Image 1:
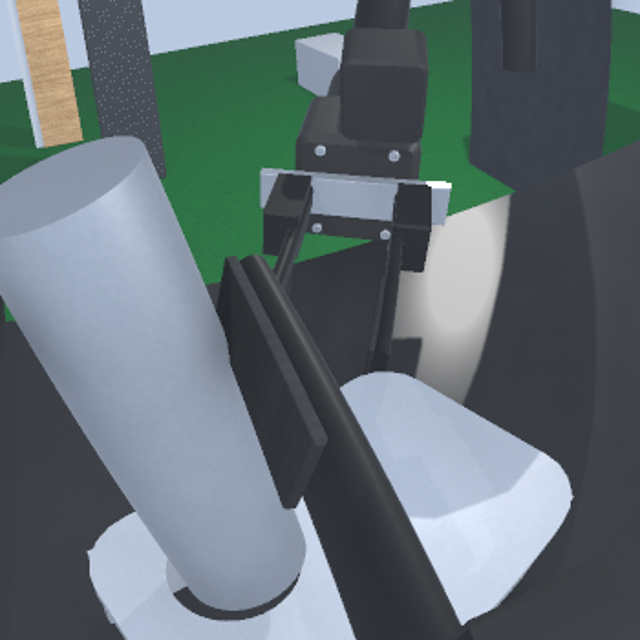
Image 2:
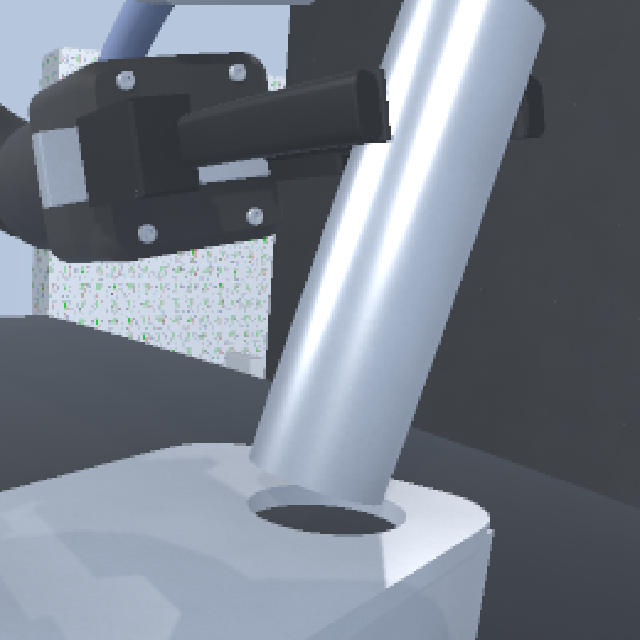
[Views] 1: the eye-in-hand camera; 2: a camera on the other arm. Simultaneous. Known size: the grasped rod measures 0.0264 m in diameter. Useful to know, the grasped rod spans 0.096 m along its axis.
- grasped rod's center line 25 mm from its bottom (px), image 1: (213, 499)
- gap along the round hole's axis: 5.3 mm
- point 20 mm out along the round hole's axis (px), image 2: (336, 403)
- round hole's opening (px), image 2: (327, 507)

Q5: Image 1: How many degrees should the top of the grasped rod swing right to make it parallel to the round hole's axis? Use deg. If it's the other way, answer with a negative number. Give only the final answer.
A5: +15

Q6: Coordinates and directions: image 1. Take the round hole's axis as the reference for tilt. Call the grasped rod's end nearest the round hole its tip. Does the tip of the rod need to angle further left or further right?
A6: Further left

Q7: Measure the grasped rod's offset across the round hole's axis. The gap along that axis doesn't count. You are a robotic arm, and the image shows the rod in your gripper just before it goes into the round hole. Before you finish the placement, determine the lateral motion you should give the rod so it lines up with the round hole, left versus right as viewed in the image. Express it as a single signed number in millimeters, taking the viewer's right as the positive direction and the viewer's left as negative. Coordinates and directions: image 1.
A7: -2.2 mm

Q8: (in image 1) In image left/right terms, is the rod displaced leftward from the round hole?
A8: No
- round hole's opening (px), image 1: (234, 564)

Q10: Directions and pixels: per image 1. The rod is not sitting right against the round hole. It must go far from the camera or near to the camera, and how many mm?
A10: Far from the camera, by 1.5 mm.

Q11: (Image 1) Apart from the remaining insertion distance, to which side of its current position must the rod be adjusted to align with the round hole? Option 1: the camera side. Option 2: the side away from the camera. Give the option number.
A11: 2
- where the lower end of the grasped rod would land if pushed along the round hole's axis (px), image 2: (313, 505)
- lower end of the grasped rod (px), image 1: (244, 558)
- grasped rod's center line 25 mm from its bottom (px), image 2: (359, 351)
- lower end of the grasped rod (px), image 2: (315, 478)
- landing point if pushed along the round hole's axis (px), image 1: (243, 569)
